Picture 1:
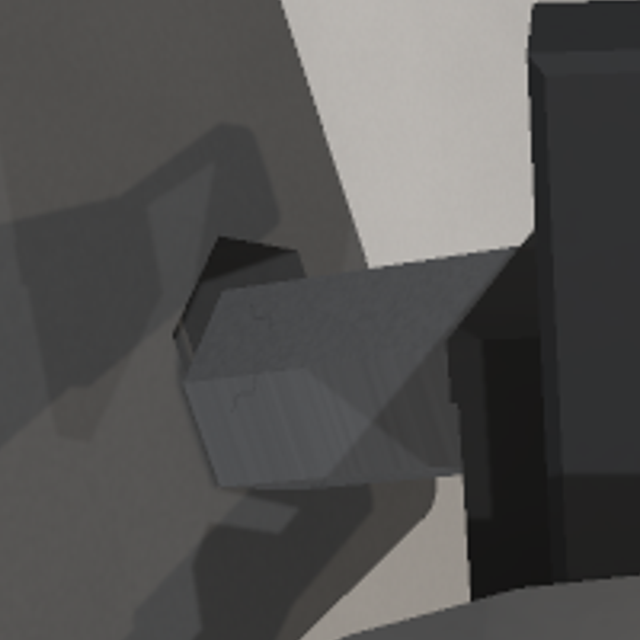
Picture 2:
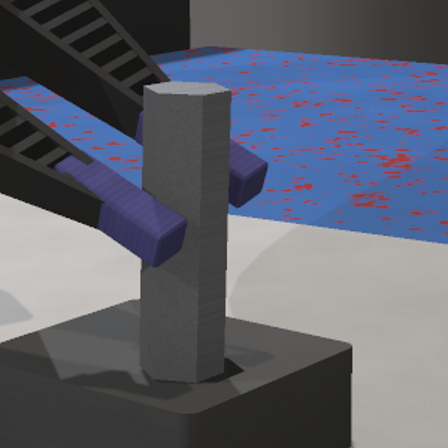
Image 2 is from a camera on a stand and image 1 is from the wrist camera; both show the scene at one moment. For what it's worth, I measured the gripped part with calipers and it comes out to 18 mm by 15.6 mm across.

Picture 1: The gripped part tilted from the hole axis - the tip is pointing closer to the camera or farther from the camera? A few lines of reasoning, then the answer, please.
Tip at (258, 391)
10 mm back along its center line: (356, 379)
If it were straight, that would be at (354, 383)
The difference has a component of 2.4 px farther from the camera
At about 7.91 px/mm, that's 2.4 / 7.91 = 0.3 mm
Its rear end leans asin(0.3 / 10) = 2° that way, so its tip points closer to the camera
So: Closer
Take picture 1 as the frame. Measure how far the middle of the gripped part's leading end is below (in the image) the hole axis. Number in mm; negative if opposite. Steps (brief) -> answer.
Tip at (258, 391), hole at (256, 345)
Gap along the axis ≈ 0.5 mm
Pushed straight in, it lands at (253, 391)
Its miss has a component of 46.2 px down in the image
Scale that way ≈ 12.26 px/mm
Offset = 46.2 / 12.26 = 3.8 mm
So: 3.8
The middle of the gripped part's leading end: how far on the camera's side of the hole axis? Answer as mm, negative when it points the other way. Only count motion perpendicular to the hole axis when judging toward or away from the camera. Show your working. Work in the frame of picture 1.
Picture 1: tip at (258, 391), hole at (256, 345)
Picture 2: tip at (181, 368), hole at (198, 369)
Let g be the gap along the axis, d the offset away from picture 1's camera, and s the offset downward in picture 1
s ≈ 3.8 mm
In picture 1 it looks -0.1 mm out along the axis: 0.75 g + 0.66 d - 0.01 s = -0.1
In picture 2 it looks 0.1 mm out along the axis: 0.95 g - 0.27 d - 0.15 s = 0.1
Solving: g = 0.5 mm, d = -0.7 mm
So: 0.7
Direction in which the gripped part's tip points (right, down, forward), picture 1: [-0.87, 0.18, 0.45]
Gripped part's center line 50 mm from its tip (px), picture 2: (186, 134)
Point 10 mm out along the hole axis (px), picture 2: (198, 323)
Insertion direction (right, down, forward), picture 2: [0.02, 0.98, 0.21]
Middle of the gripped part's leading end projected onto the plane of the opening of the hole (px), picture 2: (181, 371)
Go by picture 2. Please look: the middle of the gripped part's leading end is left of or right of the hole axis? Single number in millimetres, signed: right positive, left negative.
-3.7
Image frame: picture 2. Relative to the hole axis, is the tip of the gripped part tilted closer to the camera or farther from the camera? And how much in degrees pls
Farther, 1 deg
